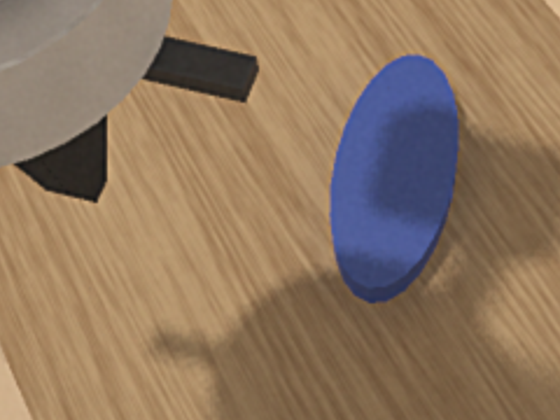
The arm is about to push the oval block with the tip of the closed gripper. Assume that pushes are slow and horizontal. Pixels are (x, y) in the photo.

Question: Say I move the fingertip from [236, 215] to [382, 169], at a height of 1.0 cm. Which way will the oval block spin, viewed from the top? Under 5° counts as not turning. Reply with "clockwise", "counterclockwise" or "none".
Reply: none
